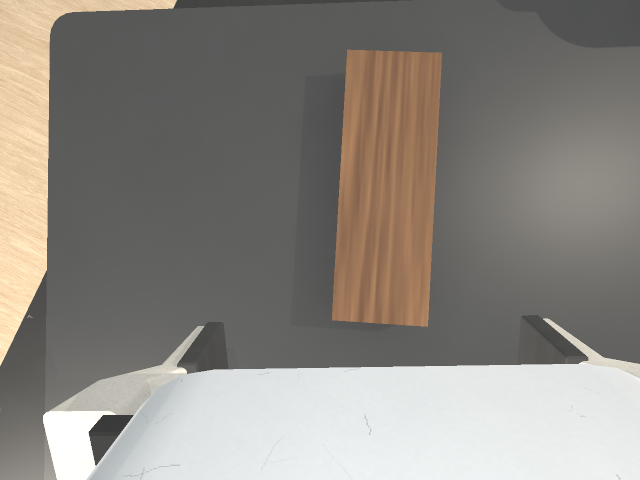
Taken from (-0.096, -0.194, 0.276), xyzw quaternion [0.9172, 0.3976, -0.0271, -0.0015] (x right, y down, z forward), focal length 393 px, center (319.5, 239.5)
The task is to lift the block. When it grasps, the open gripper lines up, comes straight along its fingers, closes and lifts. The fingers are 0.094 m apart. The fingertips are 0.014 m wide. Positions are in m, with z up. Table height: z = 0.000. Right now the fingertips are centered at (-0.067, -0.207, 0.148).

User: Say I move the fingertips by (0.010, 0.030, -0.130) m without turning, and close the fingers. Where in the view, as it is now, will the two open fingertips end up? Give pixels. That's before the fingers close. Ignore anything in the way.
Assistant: (326, 277) and (472, 273)

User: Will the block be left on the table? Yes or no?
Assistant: No

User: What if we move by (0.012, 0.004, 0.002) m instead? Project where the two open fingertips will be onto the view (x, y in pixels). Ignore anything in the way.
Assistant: (259, 366) and (559, 361)

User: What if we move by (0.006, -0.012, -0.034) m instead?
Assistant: (239, 355) and (469, 351)
